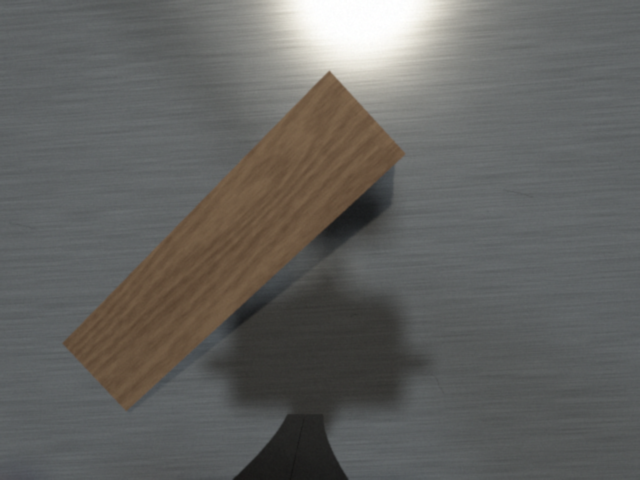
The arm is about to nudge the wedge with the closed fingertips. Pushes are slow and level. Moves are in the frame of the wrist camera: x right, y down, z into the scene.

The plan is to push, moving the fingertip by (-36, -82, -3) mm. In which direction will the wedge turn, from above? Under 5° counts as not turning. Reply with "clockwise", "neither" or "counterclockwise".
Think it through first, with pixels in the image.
The push goes from (305, 439) to (184, 171).
In the image, it goes mostly up.
The center of mass is at (257, 222).
The push's line passes left of the center of mass.
Pushing up, left of the center of mass, turns it clockwise.
Answer: clockwise
